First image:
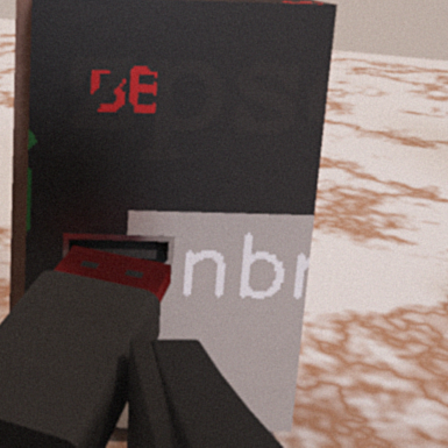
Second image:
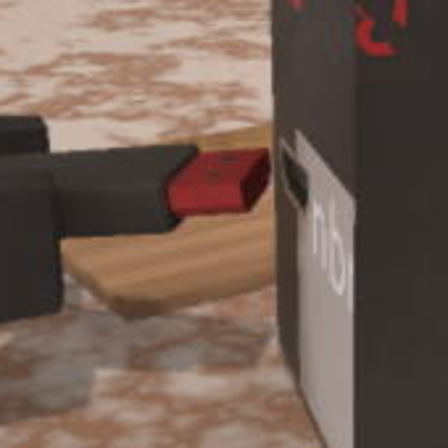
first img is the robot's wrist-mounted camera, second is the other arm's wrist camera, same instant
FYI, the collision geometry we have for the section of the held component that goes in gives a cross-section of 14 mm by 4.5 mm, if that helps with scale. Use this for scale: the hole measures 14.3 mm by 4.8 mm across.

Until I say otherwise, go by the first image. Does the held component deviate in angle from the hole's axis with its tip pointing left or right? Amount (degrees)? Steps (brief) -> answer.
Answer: Tip at (121, 268)
30 mm back along its center line: (30, 410)
If it were straight, that would be at (155, 398)
The difference has a component of 126.0 px left
At about 9.92 px/mm, that's 126.0 / 9.92 = 12.7 mm
Its back end leans asin(12.7 / 30) = 25° that way, so its tip points right
Answer: Right, 25°

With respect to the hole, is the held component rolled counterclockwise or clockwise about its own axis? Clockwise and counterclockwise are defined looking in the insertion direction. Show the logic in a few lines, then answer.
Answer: Across its tip, its midline runs from (74, 258) to (171, 278)
Matched to the hole, that would run from (74, 257) to (171, 280)
So it's rolled about 2° counterclockwise
Answer: Counterclockwise

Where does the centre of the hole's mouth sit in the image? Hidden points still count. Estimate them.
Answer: (118, 255)

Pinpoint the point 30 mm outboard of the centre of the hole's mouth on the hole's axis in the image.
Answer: (148, 373)

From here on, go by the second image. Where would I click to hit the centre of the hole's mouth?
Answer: (295, 180)

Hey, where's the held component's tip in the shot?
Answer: (258, 182)

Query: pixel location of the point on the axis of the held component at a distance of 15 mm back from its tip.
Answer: (139, 189)

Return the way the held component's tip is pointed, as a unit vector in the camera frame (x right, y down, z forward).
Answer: [0.99, -0.04, -0.16]

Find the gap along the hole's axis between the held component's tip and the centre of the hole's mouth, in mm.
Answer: 4.5 mm

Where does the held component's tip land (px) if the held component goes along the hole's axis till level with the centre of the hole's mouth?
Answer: (295, 179)

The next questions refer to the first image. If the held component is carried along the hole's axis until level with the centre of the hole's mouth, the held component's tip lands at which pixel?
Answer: (118, 255)
